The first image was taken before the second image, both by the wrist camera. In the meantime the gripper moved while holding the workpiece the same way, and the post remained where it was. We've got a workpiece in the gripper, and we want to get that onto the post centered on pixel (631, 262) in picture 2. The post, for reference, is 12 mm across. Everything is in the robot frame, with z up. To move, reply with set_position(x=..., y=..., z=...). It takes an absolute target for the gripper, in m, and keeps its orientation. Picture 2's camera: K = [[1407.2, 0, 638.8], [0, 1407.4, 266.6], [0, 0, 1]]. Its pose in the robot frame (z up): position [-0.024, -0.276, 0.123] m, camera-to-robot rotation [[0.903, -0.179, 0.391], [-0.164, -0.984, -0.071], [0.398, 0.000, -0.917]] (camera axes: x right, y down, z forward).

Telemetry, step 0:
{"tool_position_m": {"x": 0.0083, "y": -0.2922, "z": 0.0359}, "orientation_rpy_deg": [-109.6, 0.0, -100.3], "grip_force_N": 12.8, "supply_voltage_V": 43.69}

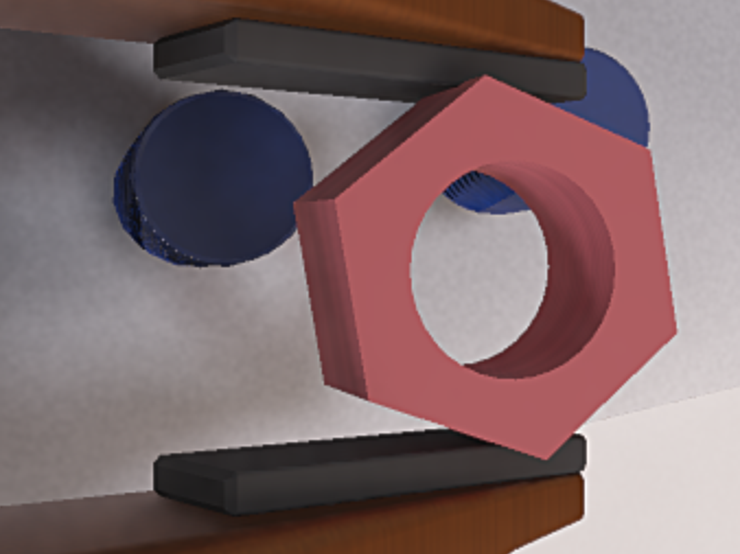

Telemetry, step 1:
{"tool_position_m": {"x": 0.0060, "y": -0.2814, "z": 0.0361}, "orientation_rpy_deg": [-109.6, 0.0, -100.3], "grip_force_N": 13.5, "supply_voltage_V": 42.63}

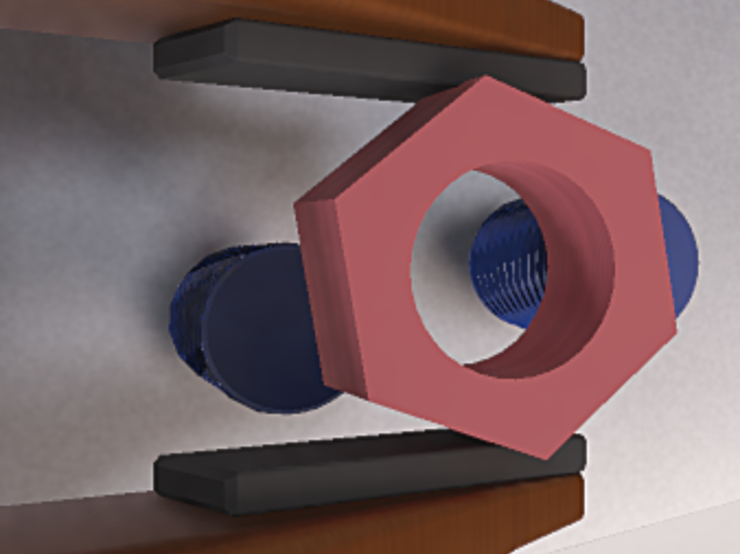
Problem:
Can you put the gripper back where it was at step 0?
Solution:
set_position(x=0.0083, y=-0.2922, z=0.0359)
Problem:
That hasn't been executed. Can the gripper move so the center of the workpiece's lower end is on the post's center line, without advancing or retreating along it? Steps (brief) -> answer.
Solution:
Now at {"x": 0.0060, "y": -0.2814, "z": 0.0361}
Move by {"x": 0.0161, "y": -0.0026, "z": 0.0000}
x: 0.0060 + 0.0161 = 0.0221
y: -0.2814 - 0.0026 = -0.2840
z: 0.0361 + 0.0000 = 0.0361
Answer: set_position(x=0.0221, y=-0.2840, z=0.0361)
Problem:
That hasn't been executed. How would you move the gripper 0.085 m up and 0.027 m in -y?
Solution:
set_position(x=0.0060, y=-0.3084, z=0.1211)
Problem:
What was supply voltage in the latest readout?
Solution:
42.63 V
